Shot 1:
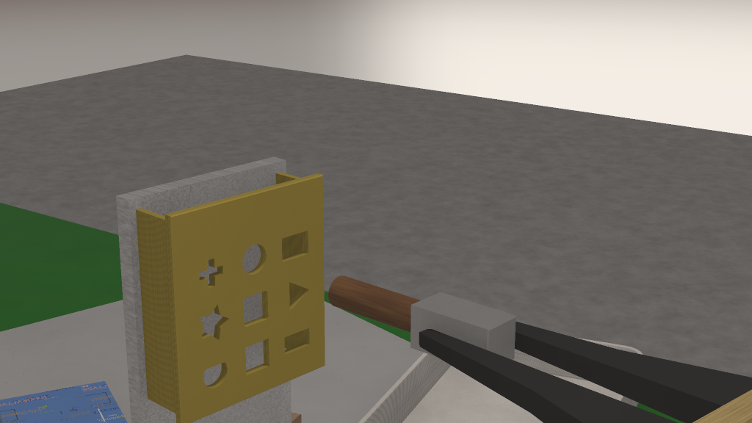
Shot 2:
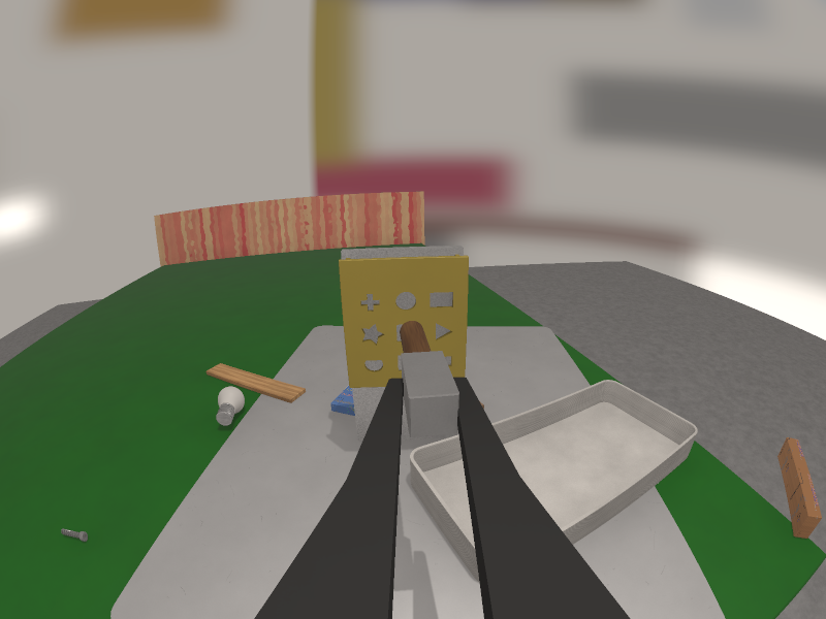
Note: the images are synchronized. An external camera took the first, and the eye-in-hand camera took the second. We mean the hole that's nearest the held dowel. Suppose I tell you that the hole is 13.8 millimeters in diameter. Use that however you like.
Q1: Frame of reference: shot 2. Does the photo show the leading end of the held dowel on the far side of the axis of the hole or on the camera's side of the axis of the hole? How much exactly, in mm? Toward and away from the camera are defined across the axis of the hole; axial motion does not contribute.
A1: Far side, 1.1 mm
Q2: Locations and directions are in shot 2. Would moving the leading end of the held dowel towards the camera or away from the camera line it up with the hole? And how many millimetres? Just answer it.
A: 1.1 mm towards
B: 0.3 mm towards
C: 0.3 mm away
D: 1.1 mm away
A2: A
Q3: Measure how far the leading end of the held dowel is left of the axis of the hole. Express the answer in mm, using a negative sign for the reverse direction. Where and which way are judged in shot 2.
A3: -0.7
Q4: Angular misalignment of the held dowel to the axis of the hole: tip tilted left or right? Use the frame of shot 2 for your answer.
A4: Left
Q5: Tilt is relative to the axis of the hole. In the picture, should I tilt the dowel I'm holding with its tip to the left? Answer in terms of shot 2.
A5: No
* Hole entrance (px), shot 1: (254, 259)
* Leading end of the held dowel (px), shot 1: (339, 291)
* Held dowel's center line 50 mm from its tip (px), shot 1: (434, 322)
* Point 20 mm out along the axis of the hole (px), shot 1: (285, 270)
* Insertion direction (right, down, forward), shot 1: [-0.72, -0.21, 0.66]
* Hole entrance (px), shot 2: (406, 301)
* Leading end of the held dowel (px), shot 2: (411, 331)
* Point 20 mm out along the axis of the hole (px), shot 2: (407, 311)
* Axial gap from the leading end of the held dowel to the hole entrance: 52.2 mm
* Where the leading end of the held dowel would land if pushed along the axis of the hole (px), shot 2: (407, 303)
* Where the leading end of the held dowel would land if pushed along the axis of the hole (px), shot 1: (256, 261)
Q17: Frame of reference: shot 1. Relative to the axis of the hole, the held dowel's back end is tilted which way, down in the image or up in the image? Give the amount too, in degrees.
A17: Up, 1 degree
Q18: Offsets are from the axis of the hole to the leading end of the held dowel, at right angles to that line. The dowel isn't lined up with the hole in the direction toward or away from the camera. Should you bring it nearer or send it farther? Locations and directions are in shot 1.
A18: Nearer
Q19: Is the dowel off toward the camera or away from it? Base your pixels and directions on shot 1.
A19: away
